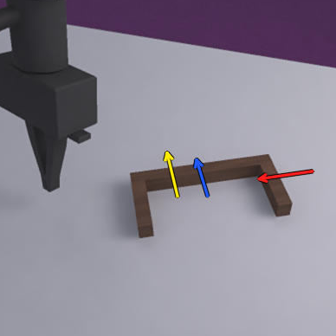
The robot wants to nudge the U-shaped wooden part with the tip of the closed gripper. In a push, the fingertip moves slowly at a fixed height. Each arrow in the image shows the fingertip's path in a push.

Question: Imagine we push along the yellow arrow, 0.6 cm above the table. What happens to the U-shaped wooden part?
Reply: It slides, and turns clockwise by about 30° (seen from above).

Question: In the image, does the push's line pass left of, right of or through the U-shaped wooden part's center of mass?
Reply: Left of it

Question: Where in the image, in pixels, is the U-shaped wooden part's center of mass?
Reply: (205, 184)

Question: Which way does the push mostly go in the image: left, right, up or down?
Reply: up
